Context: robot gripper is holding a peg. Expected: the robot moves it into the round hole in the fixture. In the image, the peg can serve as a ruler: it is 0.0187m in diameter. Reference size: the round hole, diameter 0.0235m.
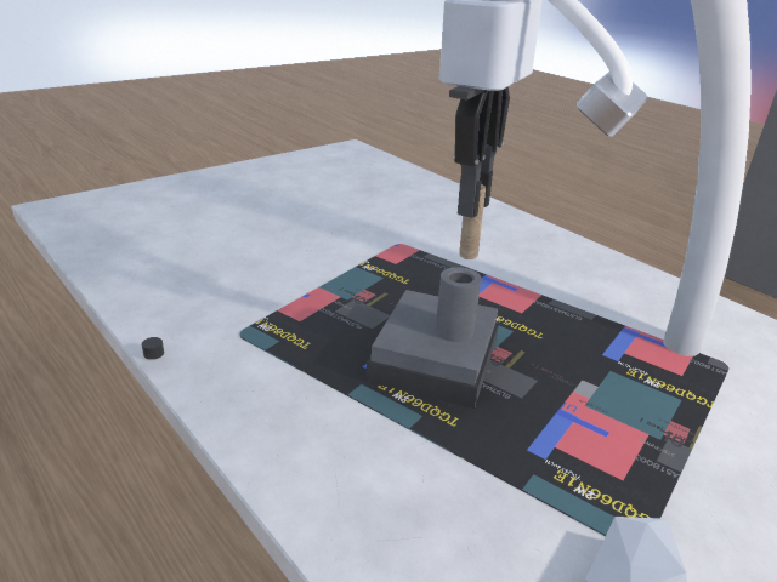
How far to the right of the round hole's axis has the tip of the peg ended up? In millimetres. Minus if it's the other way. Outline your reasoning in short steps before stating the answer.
Bottom at (468, 255), round hole at (461, 276)
Gap along the axis ≈ 25.8 mm
Pushed straight in, it lands at (465, 277)
Its miss has a component of 4.7 px to the right
Scale that way ≈ 1.0 px/mm
Offset = 4.7 / 1.0 = 4.7 mm
So: 4.7

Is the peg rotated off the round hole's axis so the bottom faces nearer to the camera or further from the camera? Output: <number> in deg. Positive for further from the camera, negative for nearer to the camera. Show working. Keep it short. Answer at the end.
If it were straight, the peg would be seen about 64° from end-on
It's seen about 58° from end-on
Its back end leans 64 - 58 = 6° nearer to the camera, so its bottom points further from the camera
So: 6
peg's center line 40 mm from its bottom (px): (472, 219)
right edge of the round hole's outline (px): (472, 278)
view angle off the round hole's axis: 62 degrees
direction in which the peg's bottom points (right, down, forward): [-0.01, 0.81, 0.58]
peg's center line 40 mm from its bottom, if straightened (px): (473, 217)
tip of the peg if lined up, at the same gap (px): (463, 254)
